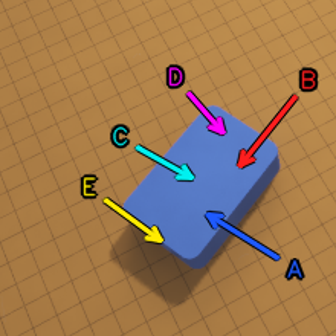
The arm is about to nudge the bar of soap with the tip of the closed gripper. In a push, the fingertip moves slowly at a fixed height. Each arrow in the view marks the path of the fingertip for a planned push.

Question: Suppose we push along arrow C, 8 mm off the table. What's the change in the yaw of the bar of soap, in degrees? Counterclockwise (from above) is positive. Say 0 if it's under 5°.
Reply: 0

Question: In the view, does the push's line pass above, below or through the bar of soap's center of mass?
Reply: Through it

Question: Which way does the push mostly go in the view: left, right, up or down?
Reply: right

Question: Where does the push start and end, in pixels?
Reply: From (138, 147) to (191, 177)
